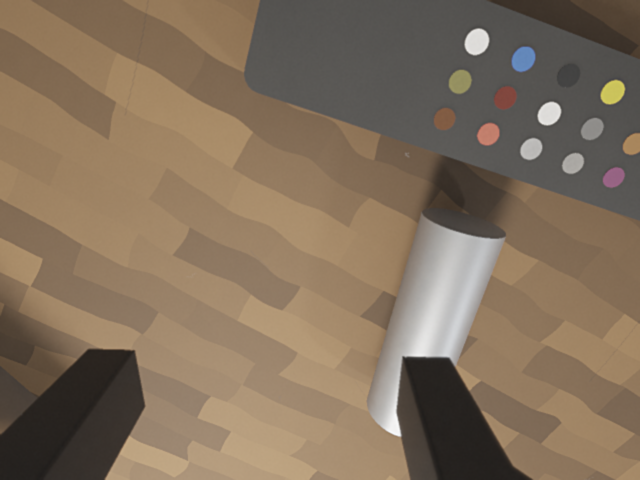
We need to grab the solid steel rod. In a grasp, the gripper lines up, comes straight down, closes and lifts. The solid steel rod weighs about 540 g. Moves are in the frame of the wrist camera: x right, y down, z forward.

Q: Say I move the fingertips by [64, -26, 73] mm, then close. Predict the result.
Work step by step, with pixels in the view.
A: Open fingertips: [388, 247] and [523, 250]
Their height above the table: 12 mm
Way in: clear.
The fingers overlap it by 19 mm from their tips.
Width at the pads: 33 mm
Once gripped, the pads press on it about 10° from head-on.
Weight: about 540 g
Center of mass: [428, 325], 34 mm horizontally from the middle of where it's gripped
That's more twist than the pads can resist.
Answer: It swings in the fingers, since they grip too far from its center of mass.

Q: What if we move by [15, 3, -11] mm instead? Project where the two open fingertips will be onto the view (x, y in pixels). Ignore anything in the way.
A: [193, 417] and [493, 424]

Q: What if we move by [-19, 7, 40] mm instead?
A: [137, 356] and [309, 360]

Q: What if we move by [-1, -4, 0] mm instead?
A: [136, 359] and [394, 365]

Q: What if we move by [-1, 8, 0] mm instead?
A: [134, 416] and [392, 422]
